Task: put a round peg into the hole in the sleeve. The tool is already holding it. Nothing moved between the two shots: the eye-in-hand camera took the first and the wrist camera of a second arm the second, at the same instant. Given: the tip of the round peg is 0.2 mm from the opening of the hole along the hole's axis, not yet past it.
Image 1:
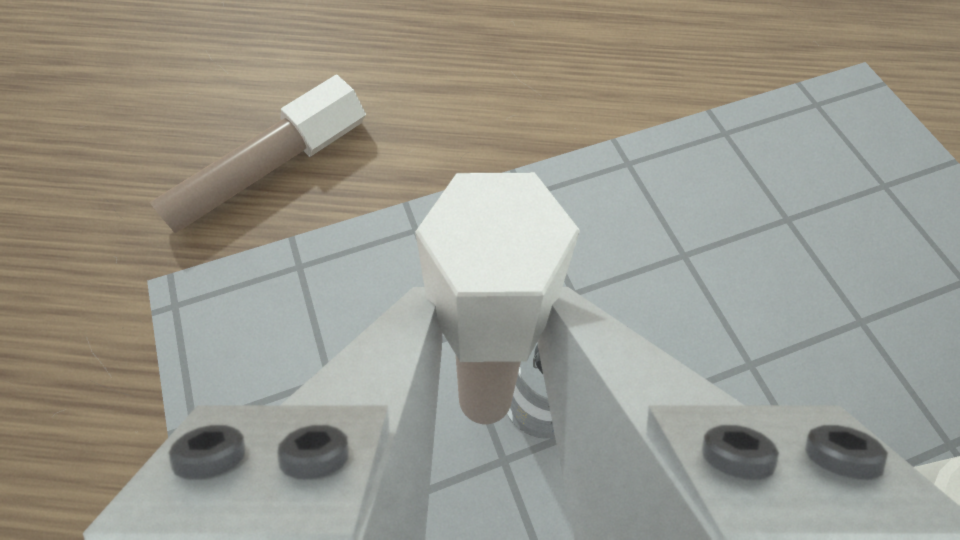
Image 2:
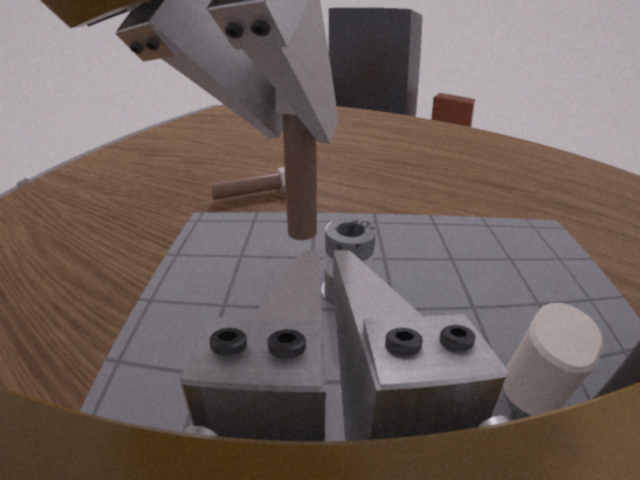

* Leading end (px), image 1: (485, 397)
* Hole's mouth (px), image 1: (560, 356)
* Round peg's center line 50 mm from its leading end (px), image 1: (489, 343)
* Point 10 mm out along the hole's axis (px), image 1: (564, 346)
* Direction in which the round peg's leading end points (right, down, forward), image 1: [0.00, 0.45, 0.89]
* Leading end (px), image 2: (302, 232)
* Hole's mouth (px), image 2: (350, 229)
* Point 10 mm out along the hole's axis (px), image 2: (351, 214)
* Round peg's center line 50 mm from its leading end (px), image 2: (300, 148)
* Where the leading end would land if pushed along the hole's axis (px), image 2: (302, 232)
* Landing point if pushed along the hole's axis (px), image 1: (485, 397)
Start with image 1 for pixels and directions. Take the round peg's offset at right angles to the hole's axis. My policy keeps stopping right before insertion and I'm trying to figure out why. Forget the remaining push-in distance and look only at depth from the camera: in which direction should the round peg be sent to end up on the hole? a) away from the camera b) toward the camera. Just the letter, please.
a
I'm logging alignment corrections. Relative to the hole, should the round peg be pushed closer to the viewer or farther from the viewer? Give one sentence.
It should be pushed farther from the viewer.
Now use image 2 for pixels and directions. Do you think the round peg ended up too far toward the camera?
Yes
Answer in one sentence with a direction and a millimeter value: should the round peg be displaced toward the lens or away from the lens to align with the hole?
It should be displaced 4 mm away from the lens.
